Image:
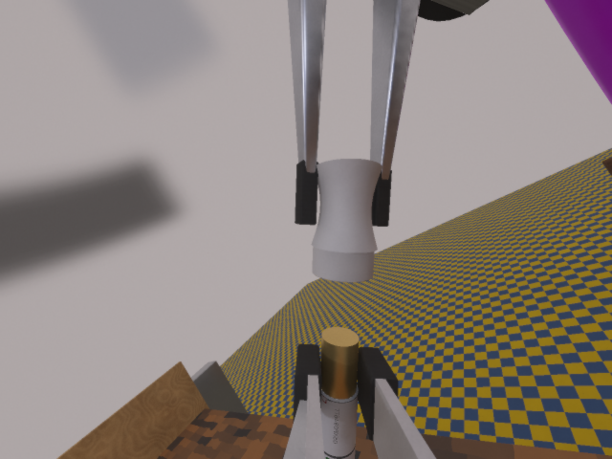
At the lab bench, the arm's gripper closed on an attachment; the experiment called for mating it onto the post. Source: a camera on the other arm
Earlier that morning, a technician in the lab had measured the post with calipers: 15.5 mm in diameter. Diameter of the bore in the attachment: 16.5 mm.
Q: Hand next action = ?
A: It's lined up and straight, so push it straight on.
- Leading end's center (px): [341, 273]
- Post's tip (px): [340, 336]
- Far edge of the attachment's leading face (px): [342, 267]
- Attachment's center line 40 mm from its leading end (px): [346, 175]
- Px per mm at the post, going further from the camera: 1.2
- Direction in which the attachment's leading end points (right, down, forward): [-0.04, 1.00, 0.07]
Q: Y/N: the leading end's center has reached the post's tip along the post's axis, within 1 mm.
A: No
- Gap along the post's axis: 26.5 mm
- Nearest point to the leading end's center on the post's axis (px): [343, 273]
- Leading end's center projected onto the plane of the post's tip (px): [339, 335]
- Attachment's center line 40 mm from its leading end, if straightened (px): [346, 175]
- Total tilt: 0.1°
